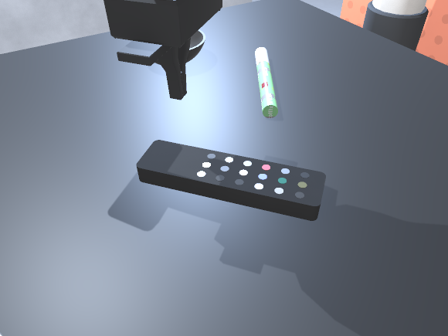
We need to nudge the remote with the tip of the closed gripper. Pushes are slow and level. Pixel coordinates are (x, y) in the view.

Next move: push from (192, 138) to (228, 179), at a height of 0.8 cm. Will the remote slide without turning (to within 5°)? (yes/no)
no
